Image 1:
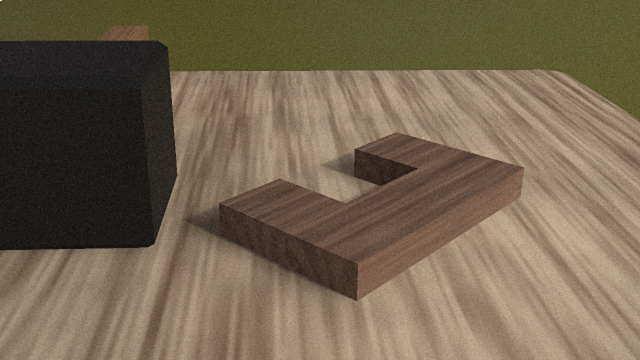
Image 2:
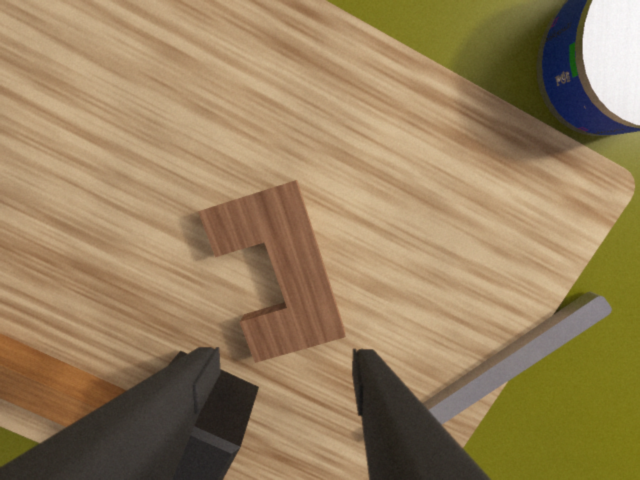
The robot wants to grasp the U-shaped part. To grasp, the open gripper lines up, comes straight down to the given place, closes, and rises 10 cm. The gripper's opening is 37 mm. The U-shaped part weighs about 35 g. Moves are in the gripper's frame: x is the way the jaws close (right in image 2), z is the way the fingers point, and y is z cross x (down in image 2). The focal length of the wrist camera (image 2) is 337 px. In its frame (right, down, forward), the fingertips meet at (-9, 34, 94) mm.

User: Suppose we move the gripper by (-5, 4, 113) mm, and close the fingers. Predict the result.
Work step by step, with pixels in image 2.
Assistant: Open fingertips: (268, 268) and (328, 269)
Their height above the table: 9 mm
Way in: clear.
The fingers overlap it by 3 mm from their tips.
Width at the pads: 32 mm
Once gripped, the pads press on it about 15° from head-on.
Weight: about 35 g
Center of mass: (281, 271), 12 mm horizontally from the middle of where it's gripped
The pads can hold that.
Answer: It's held firmly, and lifts cleanly.

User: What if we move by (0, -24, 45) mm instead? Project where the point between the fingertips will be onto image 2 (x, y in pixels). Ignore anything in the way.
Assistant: (297, 244)

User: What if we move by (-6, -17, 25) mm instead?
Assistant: (276, 277)

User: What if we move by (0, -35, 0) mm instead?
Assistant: (284, 236)

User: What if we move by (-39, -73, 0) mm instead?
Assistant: (123, 82)

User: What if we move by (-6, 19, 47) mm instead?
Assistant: (285, 343)

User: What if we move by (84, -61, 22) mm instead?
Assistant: (564, 143)

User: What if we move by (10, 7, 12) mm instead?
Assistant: (320, 361)

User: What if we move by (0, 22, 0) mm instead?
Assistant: (286, 429)
